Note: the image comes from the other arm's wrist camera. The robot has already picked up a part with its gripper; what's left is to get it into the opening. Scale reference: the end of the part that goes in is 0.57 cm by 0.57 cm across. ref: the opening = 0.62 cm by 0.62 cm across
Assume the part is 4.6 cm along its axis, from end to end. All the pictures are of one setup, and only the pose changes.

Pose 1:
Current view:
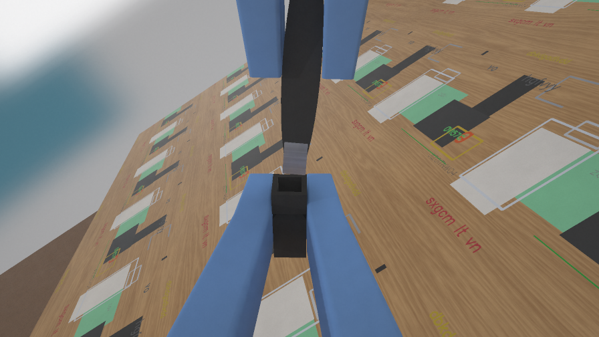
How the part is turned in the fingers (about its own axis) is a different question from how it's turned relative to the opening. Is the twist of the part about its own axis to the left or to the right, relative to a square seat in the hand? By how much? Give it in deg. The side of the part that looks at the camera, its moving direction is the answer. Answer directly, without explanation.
0°
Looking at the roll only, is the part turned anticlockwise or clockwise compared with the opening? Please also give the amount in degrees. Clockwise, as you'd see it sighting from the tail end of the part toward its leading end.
2° clockwise
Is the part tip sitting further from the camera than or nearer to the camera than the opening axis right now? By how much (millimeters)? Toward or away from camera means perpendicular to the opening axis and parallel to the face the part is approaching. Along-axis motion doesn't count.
1.3 mm further
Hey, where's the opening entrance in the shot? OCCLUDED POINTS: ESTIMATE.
x=289, y=184
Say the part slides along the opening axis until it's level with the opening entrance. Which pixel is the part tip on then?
x=294, y=181

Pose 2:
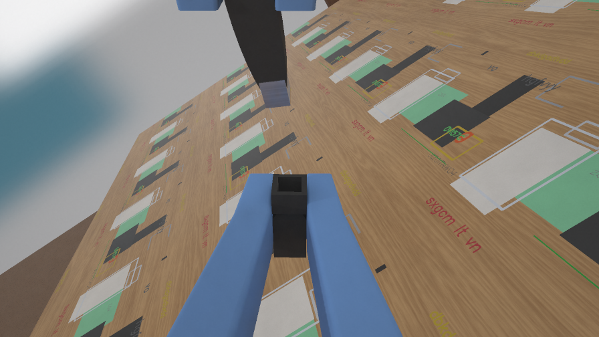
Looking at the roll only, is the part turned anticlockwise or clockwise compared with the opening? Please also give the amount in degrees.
0°
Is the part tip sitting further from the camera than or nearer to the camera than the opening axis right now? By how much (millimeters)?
4.1 mm further
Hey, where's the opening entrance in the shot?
x=289, y=184
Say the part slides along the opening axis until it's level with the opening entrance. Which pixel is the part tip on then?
x=280, y=175

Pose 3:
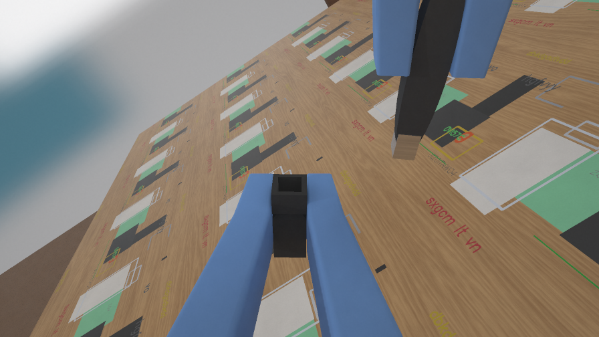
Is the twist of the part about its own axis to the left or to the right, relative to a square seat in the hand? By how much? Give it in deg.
0°
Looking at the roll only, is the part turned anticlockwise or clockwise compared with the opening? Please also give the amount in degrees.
3° clockwise
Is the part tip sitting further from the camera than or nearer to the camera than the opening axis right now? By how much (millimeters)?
13.1 mm further
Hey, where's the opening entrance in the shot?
x=289, y=184
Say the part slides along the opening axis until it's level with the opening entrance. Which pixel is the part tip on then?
x=400, y=163

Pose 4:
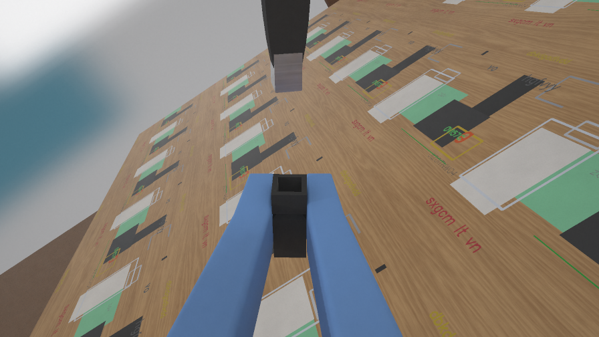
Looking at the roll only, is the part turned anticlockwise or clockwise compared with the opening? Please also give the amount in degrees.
12° anticlockwise
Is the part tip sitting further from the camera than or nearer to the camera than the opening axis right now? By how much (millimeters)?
3.2 mm nearer
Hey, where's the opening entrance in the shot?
x=289, y=184
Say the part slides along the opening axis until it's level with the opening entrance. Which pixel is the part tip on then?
x=288, y=192

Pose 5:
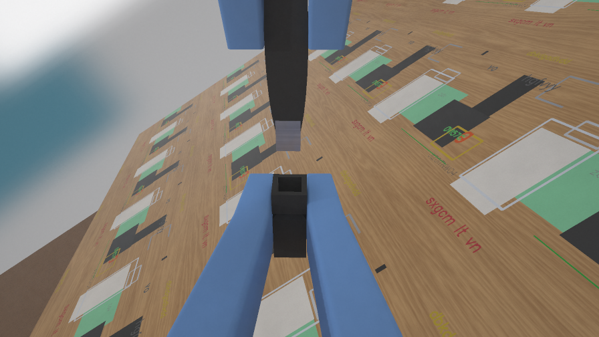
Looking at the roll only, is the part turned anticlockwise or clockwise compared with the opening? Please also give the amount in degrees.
0°
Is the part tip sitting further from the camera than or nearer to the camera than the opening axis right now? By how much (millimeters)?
0.0 mm
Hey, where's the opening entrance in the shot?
x=289, y=184
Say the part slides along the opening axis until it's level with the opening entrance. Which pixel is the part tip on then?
x=289, y=184
